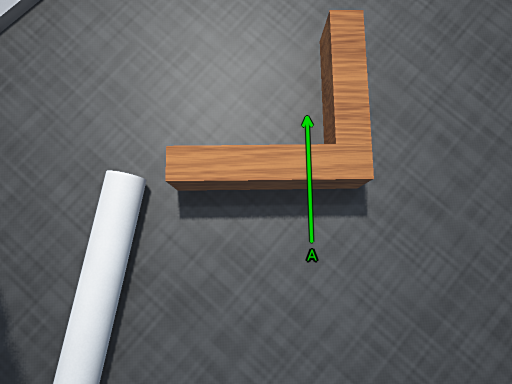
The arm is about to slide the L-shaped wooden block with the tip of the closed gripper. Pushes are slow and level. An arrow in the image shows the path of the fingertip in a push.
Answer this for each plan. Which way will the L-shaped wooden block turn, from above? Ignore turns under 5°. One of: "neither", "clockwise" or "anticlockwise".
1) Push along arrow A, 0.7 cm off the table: anticlockwise
